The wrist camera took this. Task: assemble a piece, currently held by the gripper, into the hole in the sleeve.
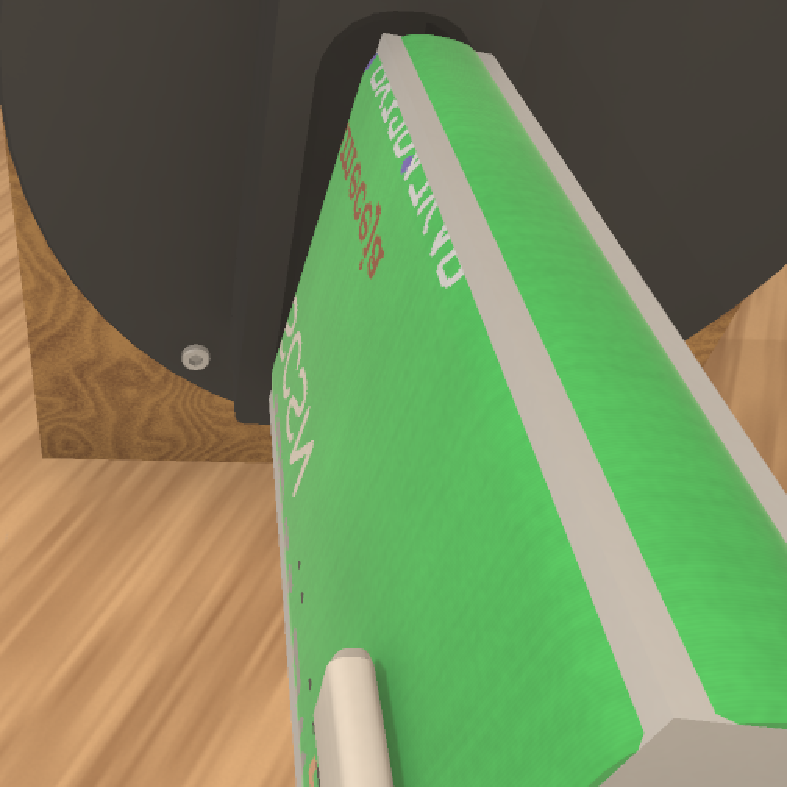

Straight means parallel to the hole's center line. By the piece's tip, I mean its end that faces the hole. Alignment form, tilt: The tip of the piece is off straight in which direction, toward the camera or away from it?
The tip is off straight by 3° away from the camera.
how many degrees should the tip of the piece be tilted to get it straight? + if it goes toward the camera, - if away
+3°
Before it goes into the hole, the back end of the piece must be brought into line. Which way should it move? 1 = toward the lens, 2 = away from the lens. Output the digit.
2
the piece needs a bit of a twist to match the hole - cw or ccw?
ccw
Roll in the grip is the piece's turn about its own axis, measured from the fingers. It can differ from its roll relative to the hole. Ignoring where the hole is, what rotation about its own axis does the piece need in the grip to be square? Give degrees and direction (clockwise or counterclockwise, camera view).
7° counterclockwise
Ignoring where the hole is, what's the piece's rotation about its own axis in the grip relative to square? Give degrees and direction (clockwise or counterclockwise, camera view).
7° clockwise
